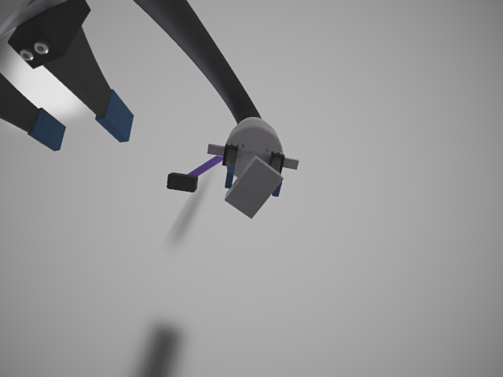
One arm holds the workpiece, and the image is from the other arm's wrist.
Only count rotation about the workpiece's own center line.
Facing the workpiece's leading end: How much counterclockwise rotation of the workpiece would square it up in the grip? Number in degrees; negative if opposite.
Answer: 27
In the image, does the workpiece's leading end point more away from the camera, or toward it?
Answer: Toward
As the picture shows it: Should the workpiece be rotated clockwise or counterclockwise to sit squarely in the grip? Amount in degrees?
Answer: 27° counterclockwise
